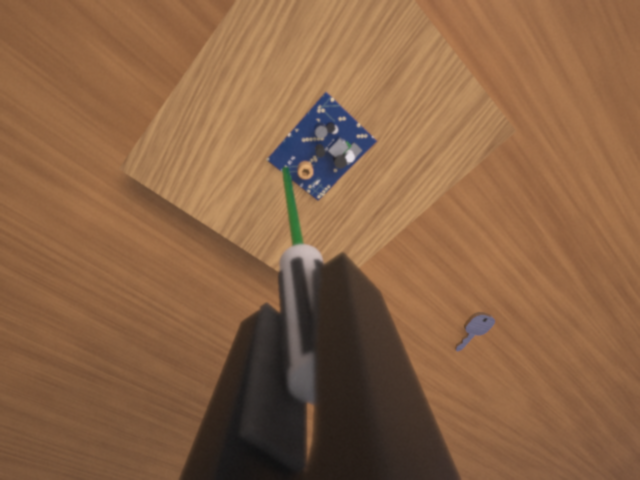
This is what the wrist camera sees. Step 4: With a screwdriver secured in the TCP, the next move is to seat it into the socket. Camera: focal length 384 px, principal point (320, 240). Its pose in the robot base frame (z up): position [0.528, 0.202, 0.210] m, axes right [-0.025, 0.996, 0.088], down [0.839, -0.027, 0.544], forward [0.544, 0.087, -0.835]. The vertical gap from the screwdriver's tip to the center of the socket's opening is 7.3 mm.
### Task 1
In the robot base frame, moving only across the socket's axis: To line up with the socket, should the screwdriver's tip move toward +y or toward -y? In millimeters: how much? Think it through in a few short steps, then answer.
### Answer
Move to the right ≈ 9.4 mm, along [-0.07, 1.00, 0.00]
Move away from the viewer ≈ 5.4 mm, along [1.00, 0.07, 0.00]
y: 9.4 × 1.0 + 5.4 × 0.07 = 9.8 mm
=> +y, 9.8 mm
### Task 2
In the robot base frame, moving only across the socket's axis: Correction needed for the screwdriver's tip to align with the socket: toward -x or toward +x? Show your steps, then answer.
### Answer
Move to the right ≈ 9.4 mm, along [-0.07, 1.00, 0.00]
Move away from the viewer ≈ 5.4 mm, along [1.00, 0.07, 0.00]
x: 9.4 × -0.07 + 5.4 × 1.0 = 4.7 mm
=> +x
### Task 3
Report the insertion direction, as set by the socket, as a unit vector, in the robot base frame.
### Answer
[0.00, 0.00, -1.00]
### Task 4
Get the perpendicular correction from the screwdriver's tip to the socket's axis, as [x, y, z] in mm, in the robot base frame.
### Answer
[4.6, 9.8, 0.0]
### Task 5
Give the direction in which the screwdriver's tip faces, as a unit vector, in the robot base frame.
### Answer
[0.05, -0.04, -1.00]
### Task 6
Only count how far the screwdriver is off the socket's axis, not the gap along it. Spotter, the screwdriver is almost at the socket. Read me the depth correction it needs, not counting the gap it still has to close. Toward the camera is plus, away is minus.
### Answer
-5.4 mm
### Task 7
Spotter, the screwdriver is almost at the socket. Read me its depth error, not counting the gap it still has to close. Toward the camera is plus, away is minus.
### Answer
+5.4 mm
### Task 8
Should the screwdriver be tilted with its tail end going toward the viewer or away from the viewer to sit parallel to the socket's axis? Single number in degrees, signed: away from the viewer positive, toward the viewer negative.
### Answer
+3
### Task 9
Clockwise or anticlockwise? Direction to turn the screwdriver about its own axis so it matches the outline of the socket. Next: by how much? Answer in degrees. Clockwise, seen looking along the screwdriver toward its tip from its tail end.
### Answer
Hard to tell from this view: somewhere between 5° clockwise and 28° anticlockwise. A closer look or another angle would help.
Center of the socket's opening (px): (305, 172)
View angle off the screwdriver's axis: 20°
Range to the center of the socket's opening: 19.1 cm
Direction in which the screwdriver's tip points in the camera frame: [-0.13, -0.50, 0.86]
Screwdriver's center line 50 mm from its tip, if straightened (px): (287, 224)
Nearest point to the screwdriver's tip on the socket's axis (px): (306, 178)
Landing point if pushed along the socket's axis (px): (285, 163)
